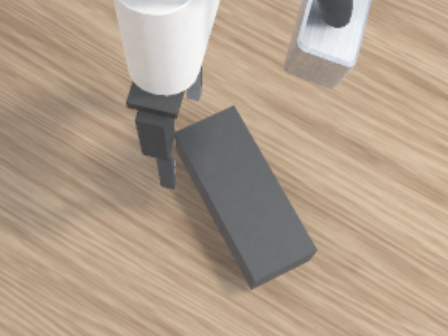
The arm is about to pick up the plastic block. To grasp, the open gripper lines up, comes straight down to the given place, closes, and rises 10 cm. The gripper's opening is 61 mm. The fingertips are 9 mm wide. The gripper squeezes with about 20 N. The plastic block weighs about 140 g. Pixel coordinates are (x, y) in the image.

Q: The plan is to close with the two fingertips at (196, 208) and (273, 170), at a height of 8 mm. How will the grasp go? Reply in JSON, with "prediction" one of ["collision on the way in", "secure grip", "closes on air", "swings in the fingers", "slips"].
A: {"prediction": "secure grip"}
